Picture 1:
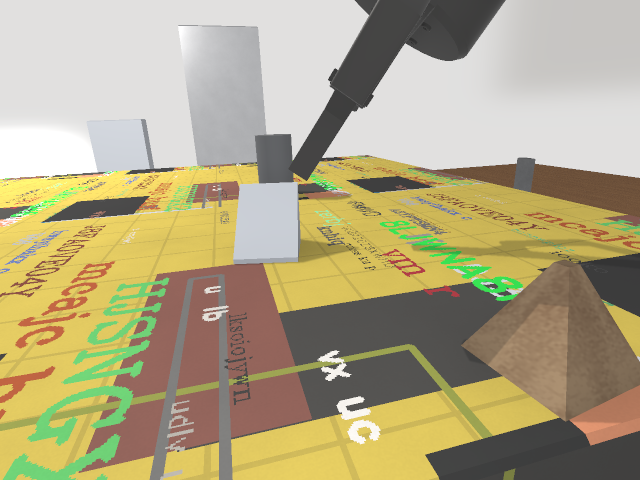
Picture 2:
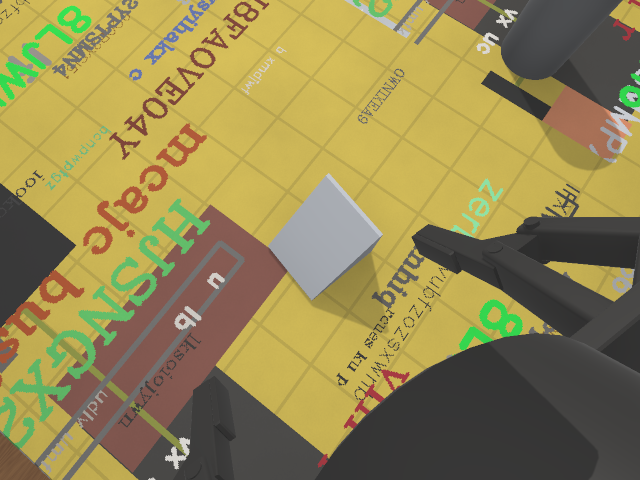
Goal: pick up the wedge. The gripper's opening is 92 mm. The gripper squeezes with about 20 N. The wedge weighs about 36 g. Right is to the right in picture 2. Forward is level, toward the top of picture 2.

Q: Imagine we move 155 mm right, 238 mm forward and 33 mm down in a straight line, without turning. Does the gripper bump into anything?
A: Yes
